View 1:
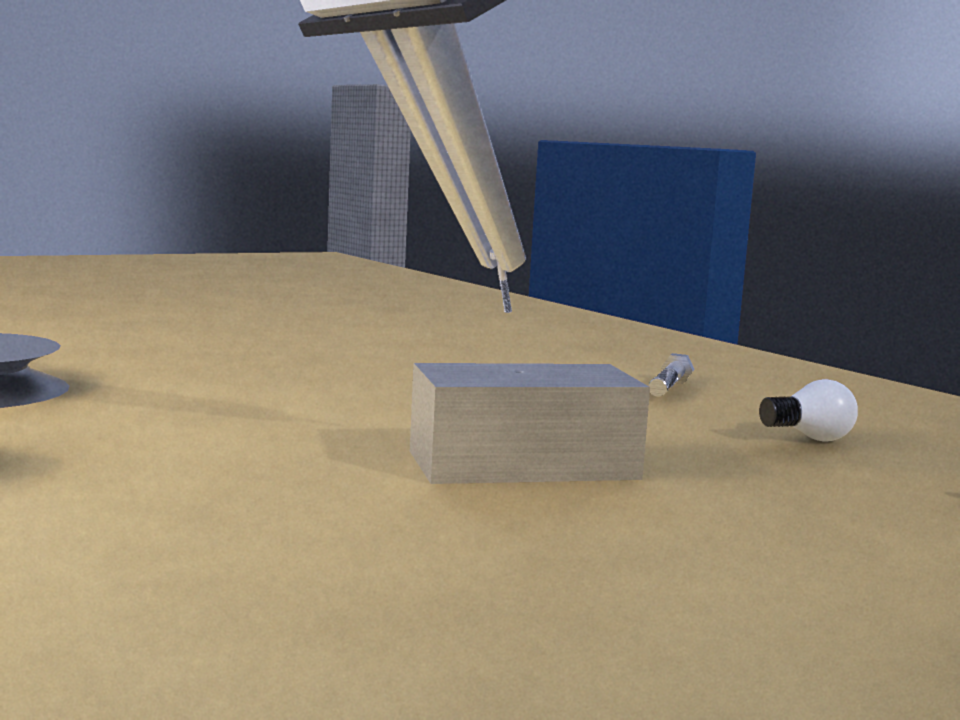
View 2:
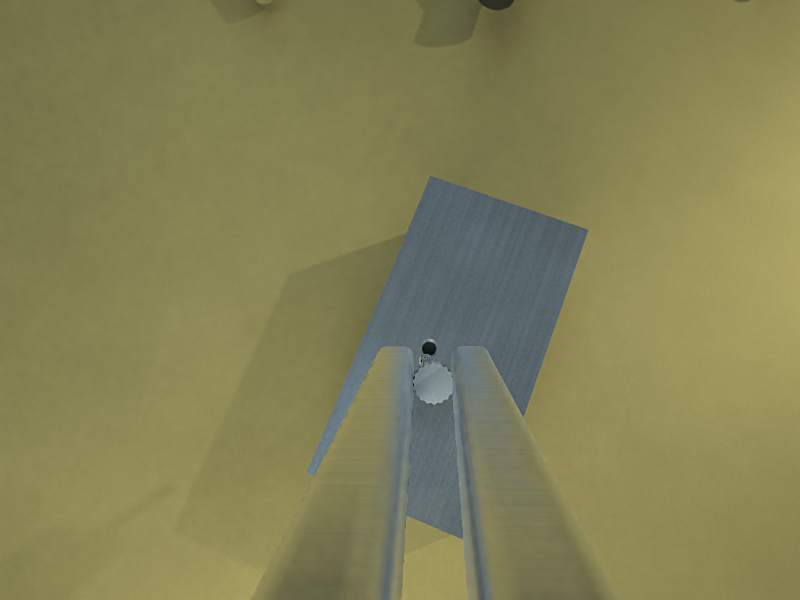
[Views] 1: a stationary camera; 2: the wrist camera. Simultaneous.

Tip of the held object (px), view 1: (508, 311)
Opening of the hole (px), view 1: (519, 371)
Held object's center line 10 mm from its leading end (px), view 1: (504, 288)
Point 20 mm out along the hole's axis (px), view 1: (522, 322)
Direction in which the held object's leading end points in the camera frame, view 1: [0.16, 0.90, 0.40]
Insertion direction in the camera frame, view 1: [-0.05, 0.98, 0.19]
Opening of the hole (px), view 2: (429, 348)
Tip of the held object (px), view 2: (425, 360)
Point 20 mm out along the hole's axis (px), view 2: (428, 333)
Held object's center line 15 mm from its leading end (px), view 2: (429, 372)
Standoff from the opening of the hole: 24.7 mm
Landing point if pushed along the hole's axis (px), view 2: (426, 374)
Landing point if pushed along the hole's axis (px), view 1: (504, 372)

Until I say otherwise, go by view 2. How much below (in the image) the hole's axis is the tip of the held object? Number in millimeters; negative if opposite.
6.8

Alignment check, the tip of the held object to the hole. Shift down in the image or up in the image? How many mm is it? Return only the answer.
6.8 mm up

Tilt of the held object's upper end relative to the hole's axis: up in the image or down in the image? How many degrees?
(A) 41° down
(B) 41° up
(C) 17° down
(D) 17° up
C

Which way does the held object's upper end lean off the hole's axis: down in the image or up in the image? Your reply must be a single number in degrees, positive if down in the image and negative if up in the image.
17

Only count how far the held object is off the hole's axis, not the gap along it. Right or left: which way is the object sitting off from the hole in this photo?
left

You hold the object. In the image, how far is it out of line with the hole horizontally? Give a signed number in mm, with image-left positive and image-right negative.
+0.6 mm

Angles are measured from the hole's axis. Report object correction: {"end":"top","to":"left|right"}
{"end":"top","to":"left"}

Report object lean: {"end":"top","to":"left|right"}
{"end":"top","to":"right"}

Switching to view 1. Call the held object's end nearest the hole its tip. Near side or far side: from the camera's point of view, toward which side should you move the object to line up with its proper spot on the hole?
Far side

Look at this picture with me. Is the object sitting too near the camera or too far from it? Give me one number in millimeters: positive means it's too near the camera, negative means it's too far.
+3.6 mm
